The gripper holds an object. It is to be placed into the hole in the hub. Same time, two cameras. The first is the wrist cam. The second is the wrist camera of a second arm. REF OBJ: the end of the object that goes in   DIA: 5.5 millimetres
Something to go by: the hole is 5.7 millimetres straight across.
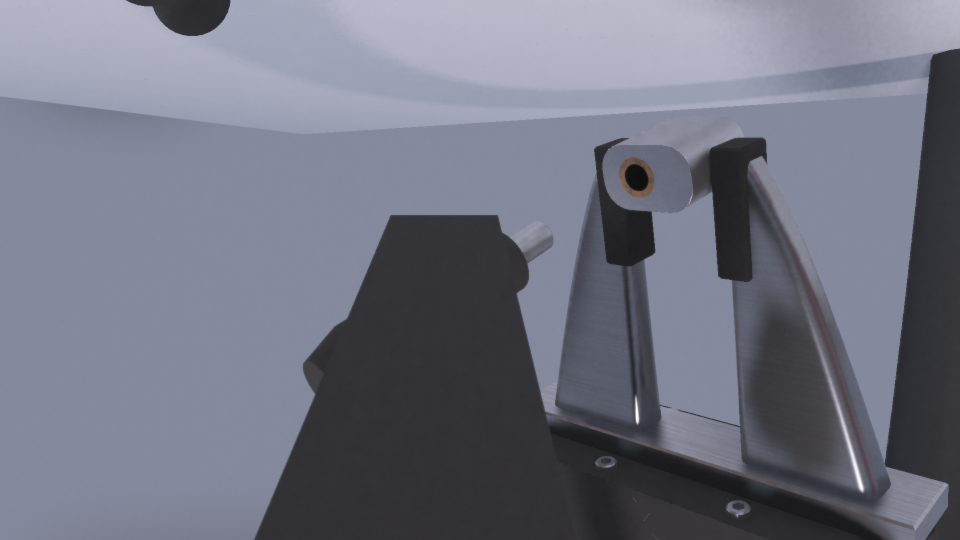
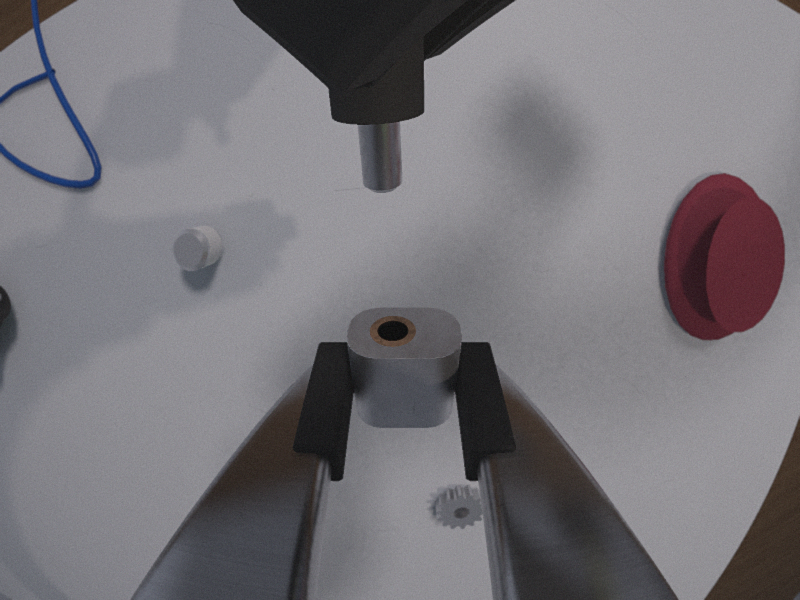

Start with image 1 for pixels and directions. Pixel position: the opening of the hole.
(636, 177)
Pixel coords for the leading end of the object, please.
(544, 233)
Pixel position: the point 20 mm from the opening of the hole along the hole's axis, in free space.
(574, 211)
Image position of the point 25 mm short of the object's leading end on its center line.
(445, 299)
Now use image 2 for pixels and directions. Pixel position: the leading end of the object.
(383, 187)
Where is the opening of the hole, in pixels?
(392, 330)
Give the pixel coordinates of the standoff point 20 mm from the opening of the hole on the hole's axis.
(390, 232)
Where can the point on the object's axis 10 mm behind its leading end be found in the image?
(378, 118)
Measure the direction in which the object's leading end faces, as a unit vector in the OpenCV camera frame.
[0.03, 0.73, 0.68]
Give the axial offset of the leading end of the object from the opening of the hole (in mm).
27.9
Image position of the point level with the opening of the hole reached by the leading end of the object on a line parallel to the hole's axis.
(387, 335)
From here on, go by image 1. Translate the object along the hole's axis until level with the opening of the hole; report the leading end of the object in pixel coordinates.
(634, 184)
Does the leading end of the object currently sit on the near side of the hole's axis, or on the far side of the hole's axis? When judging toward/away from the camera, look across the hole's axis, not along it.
Far side
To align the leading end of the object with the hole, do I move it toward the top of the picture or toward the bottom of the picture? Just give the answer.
Up
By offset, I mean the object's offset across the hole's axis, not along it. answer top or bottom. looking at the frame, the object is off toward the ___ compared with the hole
bottom
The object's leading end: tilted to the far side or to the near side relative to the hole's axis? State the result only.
Near side
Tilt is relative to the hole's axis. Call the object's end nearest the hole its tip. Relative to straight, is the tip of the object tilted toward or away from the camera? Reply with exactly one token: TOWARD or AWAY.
TOWARD
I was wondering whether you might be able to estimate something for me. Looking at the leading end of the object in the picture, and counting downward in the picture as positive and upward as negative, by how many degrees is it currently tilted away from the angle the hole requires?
-4°
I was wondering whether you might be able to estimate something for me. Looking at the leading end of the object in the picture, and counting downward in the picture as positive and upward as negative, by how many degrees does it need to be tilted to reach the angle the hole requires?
+4°
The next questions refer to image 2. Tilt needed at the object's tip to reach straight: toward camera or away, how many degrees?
Toward, 5°
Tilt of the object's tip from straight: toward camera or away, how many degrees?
Away, 5°
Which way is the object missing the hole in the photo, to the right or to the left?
It's missing it to the left.
